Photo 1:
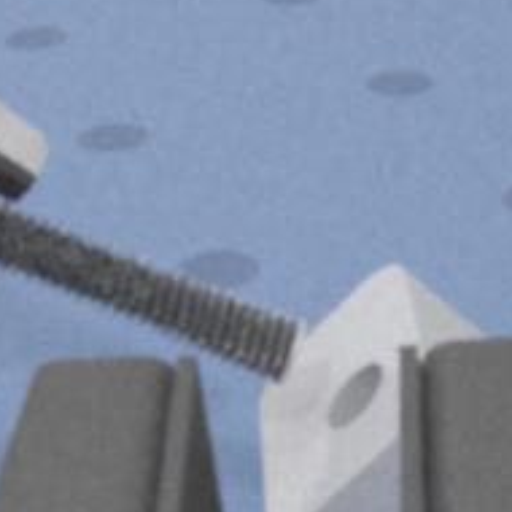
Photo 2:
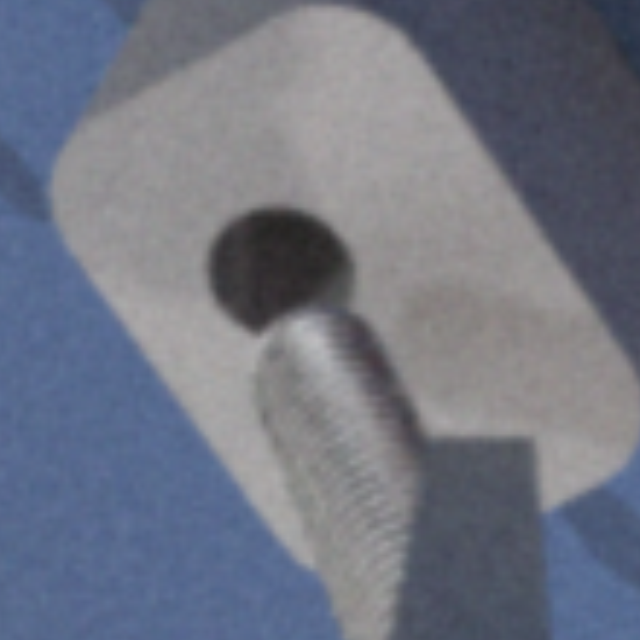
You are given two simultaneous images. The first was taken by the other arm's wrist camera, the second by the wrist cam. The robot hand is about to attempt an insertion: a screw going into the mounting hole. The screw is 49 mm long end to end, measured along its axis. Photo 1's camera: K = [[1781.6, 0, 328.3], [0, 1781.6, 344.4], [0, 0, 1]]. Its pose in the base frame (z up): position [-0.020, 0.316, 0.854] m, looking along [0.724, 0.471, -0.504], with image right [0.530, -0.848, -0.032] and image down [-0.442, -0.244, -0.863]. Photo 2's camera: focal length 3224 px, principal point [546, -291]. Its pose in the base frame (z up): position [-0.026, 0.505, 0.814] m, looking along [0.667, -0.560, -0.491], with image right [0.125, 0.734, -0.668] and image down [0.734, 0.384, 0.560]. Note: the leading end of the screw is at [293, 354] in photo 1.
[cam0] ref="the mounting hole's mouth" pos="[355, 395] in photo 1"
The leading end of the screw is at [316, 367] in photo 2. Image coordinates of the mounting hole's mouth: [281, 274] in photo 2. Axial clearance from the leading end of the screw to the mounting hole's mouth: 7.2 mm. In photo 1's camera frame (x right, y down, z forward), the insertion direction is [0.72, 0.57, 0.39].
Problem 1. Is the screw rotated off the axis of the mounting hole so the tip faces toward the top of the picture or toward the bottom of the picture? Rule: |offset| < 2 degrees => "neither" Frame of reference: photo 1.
Up

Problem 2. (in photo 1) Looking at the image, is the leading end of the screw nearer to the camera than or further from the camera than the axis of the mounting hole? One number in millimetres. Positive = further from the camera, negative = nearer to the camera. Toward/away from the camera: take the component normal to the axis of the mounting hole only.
3.6

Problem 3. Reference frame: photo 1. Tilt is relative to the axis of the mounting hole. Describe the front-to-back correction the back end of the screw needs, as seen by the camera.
Leaning toward the camera

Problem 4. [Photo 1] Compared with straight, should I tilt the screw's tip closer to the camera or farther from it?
Farther from the camera.
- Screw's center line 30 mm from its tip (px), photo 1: [34, 248]
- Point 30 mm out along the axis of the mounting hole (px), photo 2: [165, 569]
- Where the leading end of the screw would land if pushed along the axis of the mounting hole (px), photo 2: [338, 304]
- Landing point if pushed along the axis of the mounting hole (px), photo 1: [340, 391]

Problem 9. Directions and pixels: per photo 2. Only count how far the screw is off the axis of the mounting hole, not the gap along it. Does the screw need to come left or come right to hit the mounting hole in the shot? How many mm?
Left, 3.6 mm

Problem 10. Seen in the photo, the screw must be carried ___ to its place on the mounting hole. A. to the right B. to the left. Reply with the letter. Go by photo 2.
B
